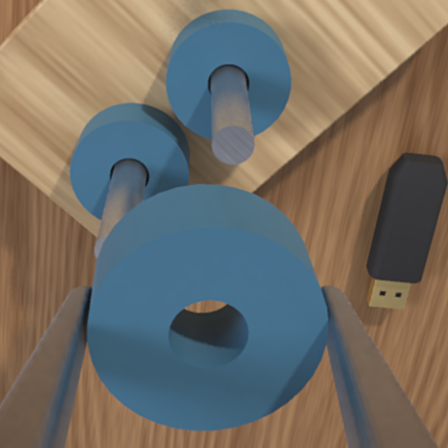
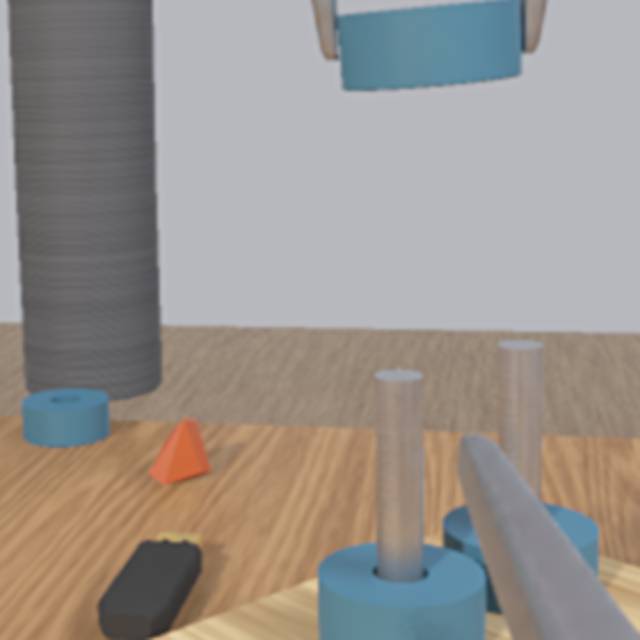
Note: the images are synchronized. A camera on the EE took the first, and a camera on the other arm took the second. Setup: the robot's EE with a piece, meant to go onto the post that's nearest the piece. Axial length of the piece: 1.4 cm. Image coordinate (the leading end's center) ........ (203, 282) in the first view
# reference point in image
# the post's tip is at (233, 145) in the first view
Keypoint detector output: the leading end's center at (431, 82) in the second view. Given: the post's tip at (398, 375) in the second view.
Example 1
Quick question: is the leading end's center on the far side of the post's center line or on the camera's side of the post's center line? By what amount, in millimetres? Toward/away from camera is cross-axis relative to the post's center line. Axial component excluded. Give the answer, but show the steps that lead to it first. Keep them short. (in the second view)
The second view: leading end at (431, 82), post at (398, 375)
The first view: leading end at (203, 282), post at (233, 145)
Let g be the gap along the axis, d the offset away from the second view's camera, and s the offset to the right in the second view
s ≈ 6.2 mm
In the second view it looks 52.9 mm out along the axis: 0.97 g + 0.24 d = 52.9
In the first view it looks 19.9 mm out along the axis: 0.4 g + 0.91 d - 0.14 s = 19.9
Solving: g = 54.9 mm, d = -1.3 mm
So: Camera's side, 1.3 mm
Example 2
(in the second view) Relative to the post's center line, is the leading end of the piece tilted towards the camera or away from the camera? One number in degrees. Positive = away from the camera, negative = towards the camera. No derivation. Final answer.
+3
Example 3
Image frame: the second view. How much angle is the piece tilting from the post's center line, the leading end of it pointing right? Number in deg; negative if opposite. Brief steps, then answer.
Leading end at (431, 82)
10 mm back along its center line: (427, 26)
If it were straight, that would be at (430, 26)
The difference has a component of 3.1 px left
At about 5.67 px/mm, that's 3.1 / 5.67 = 0.5 mm
Its rear end leans asin(0.5 / 10) = 3° that way, so its leading end points right
So: +3
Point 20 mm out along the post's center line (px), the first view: (236, 187)
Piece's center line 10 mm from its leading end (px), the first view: (207, 320)
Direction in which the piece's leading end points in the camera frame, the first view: [-0.06, -0.39, 0.92]
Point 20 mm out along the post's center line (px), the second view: (397, 270)
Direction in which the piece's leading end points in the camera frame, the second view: [0.09, 0.98, 0.17]
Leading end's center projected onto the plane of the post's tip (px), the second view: (432, 377)
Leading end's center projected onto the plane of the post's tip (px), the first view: (204, 137)
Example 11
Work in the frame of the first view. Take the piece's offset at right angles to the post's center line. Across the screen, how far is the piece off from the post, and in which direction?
6.1 mm to the left
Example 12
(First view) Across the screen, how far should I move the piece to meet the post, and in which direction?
6.1 mm to the right
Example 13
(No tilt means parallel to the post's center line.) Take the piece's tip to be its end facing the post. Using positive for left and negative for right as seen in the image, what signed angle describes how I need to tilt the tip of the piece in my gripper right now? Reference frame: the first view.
-3°
